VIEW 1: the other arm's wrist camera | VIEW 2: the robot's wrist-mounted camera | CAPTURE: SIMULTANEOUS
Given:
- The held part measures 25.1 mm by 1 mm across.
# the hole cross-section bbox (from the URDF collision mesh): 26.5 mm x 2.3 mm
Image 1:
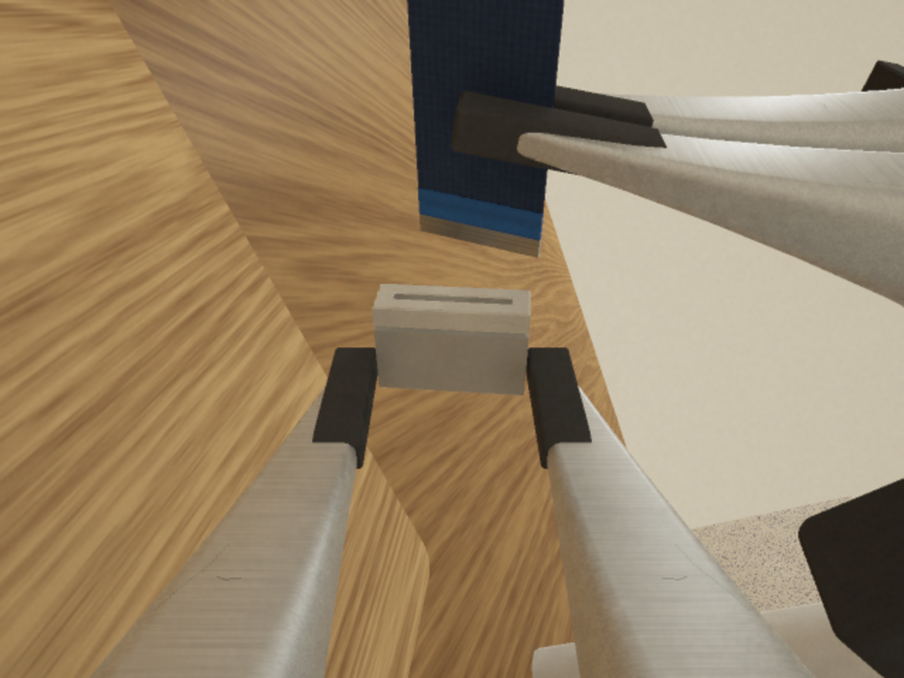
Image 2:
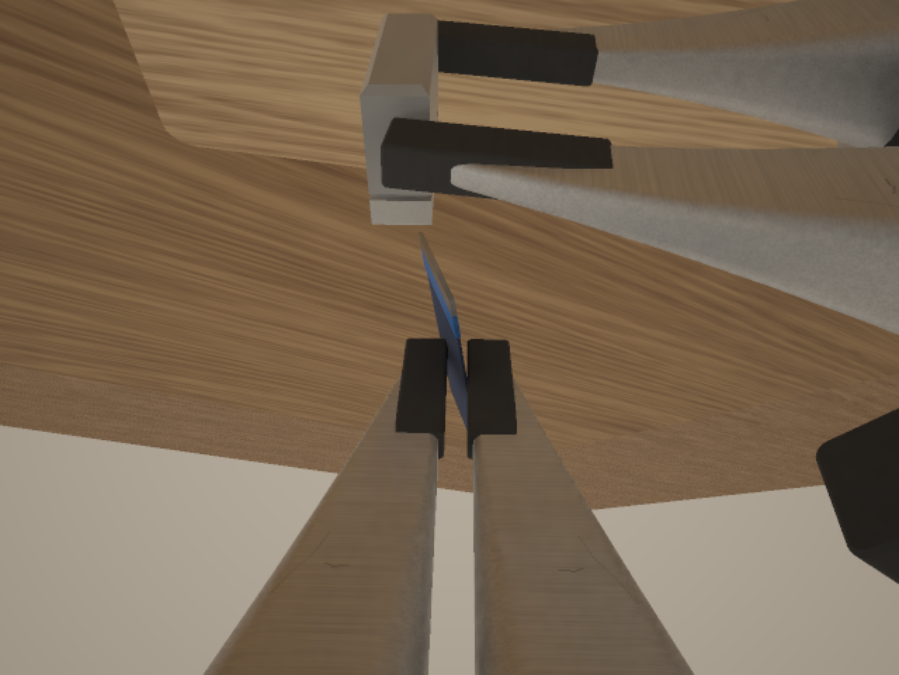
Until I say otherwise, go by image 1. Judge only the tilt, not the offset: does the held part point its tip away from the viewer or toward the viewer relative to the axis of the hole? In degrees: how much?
away, 8.0°
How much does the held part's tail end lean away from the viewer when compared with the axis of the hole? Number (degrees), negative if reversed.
-8.0
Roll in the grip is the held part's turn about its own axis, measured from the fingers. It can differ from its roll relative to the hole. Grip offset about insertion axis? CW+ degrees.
+17.3°
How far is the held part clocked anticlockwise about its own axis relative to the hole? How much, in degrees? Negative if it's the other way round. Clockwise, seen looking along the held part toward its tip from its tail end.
-17.3
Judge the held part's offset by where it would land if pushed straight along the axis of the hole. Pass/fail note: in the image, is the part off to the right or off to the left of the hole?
Off to the right
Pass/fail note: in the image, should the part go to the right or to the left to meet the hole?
To the left
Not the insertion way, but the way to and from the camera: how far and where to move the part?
5.5 mm farther from the camera
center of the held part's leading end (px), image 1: [478, 242]
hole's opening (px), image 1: [452, 298]
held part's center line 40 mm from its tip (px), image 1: [481, 32]
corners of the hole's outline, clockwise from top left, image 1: [394, 292], [512, 298], [512, 303], [392, 298]
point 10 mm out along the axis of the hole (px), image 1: [452, 258]
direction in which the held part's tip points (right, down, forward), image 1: [0.02, 0.72, 0.70]
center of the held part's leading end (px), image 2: [434, 263]
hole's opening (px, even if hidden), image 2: [408, 175]
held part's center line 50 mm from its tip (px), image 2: [464, 419]
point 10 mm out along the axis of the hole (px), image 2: [410, 219]
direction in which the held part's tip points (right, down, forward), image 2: [-0.14, -0.72, -0.68]
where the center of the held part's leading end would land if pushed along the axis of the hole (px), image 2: [433, 191]
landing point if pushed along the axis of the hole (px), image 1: [476, 312]
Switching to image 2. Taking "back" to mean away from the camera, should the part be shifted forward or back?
back
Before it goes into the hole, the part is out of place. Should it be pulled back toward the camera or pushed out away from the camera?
Pushed out
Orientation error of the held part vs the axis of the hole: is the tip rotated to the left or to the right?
left
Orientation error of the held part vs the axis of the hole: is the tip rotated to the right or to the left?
left
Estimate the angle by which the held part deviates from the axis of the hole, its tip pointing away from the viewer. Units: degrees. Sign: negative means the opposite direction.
0.7
